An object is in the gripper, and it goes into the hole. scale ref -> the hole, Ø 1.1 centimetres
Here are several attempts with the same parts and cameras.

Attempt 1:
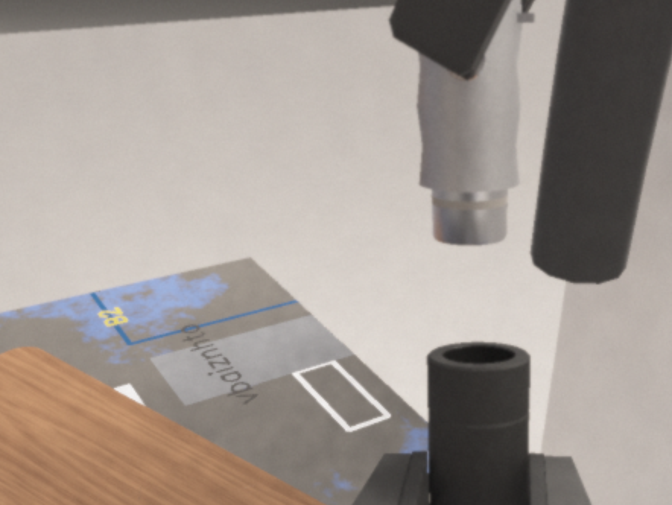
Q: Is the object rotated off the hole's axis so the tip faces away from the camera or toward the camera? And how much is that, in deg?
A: away, 5.3°

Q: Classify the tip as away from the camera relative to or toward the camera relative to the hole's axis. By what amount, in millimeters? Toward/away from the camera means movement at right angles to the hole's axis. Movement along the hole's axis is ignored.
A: toward, 0.8 mm
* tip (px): [469, 237]
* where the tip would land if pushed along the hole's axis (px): [469, 355]
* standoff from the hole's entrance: 17.6 mm

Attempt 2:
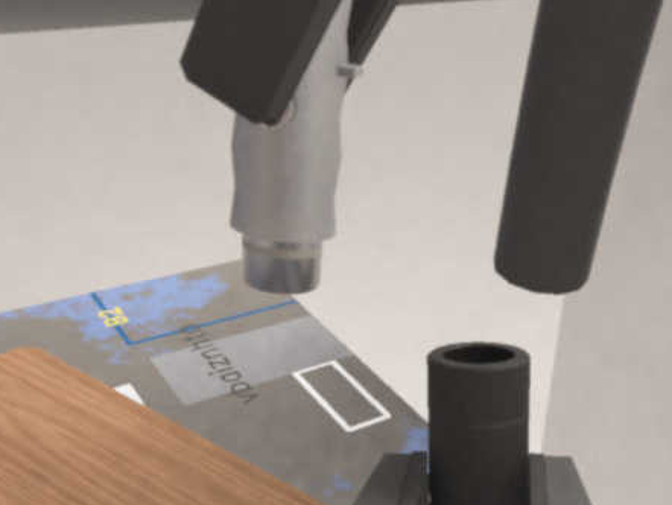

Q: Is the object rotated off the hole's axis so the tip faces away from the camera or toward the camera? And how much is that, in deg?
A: away, 7.0°

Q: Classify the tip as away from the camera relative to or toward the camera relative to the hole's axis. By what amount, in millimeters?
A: toward, 4.1 mm
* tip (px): [281, 282]
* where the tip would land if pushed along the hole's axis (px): [287, 366]
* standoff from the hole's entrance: 12.2 mm

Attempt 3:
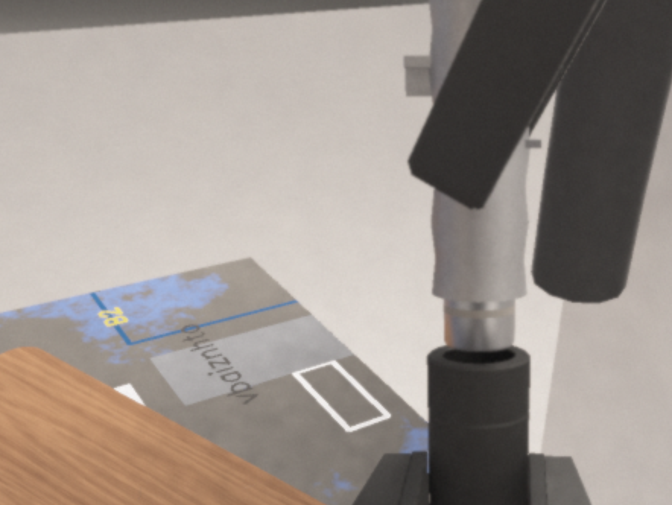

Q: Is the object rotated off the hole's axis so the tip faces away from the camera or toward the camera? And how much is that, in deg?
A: 0.0°

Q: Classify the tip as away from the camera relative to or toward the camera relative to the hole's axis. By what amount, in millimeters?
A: 0.0 mm
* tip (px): [479, 342]
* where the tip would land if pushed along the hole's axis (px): [479, 353]
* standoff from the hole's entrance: 1.7 mm

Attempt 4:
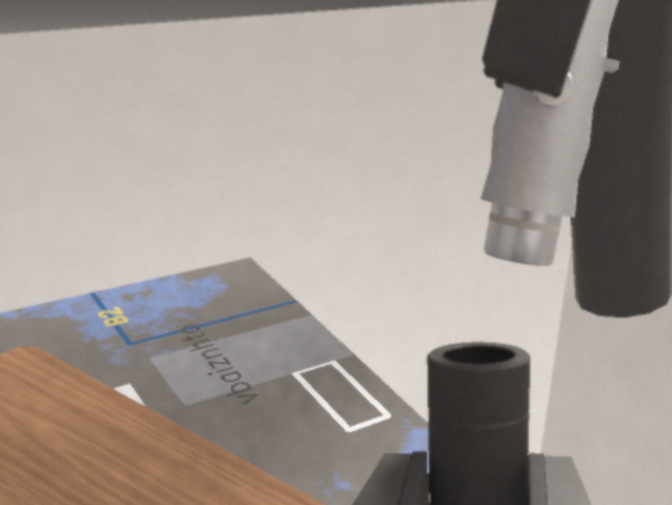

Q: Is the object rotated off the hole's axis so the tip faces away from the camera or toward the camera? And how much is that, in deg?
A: toward, 1.4°

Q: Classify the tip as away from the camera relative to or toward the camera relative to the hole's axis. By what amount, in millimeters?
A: away, 4.0 mm
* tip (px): [517, 258]
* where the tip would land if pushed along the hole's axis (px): [516, 347]
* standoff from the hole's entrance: 13.8 mm

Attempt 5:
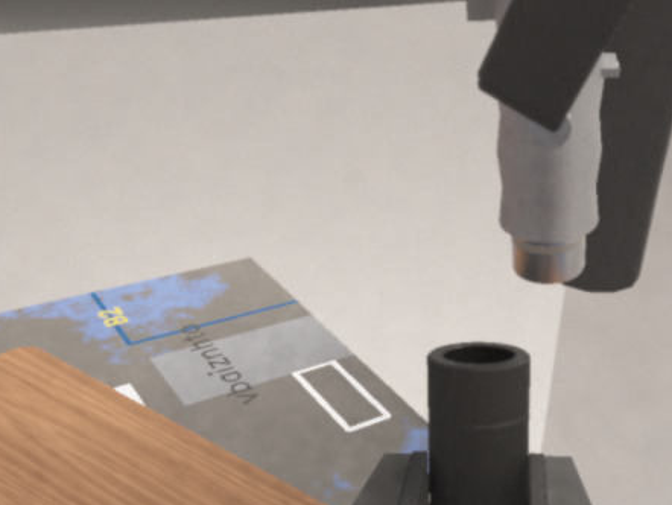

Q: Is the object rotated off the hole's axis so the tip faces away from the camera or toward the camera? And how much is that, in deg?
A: away, 19.9°

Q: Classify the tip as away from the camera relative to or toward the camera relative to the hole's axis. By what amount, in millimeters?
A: away, 2.0 mm
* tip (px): [548, 266]
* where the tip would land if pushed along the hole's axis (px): [545, 351]
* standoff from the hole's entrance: 13.0 mm

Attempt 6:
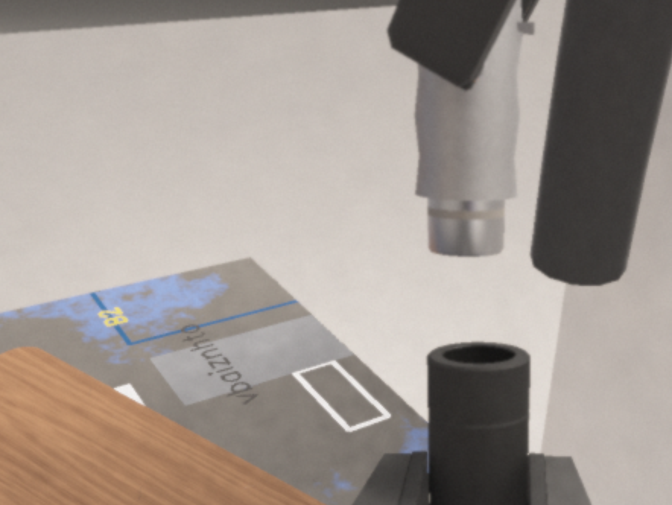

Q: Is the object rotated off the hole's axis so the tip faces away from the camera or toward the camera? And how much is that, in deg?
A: away, 1.3°

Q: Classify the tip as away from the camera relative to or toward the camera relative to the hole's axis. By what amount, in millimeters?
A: toward, 4.2 mm
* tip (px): [465, 250]
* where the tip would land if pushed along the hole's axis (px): [466, 361]
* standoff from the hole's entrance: 16.2 mm

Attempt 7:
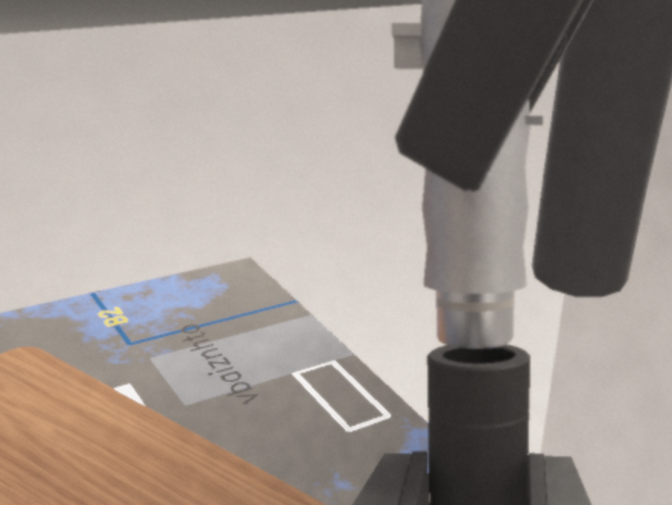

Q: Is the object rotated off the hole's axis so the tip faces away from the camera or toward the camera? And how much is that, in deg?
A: toward, 0.5°

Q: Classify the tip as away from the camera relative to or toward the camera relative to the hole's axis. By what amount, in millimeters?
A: toward, 10.2 mm
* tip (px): [474, 339]
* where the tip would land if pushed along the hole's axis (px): [474, 372]
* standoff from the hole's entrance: 4.9 mm

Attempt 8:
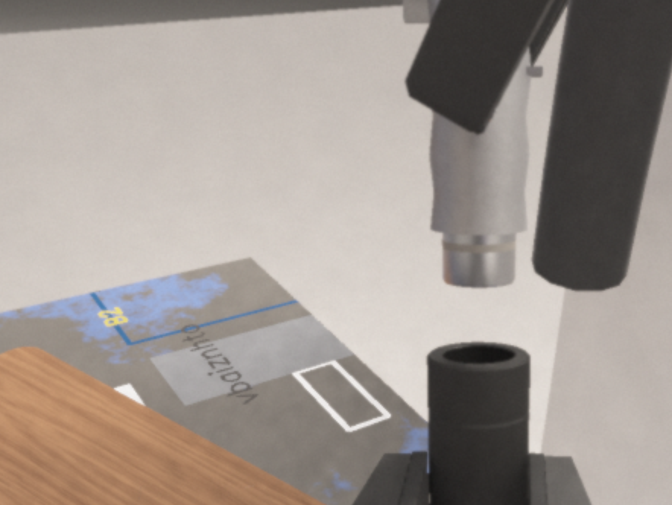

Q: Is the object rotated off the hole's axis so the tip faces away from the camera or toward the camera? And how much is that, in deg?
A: 0.0°

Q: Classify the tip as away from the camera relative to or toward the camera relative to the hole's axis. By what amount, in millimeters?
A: 0.0 mm
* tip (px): [478, 281]
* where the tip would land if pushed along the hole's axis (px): [478, 353]
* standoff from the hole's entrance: 11.0 mm
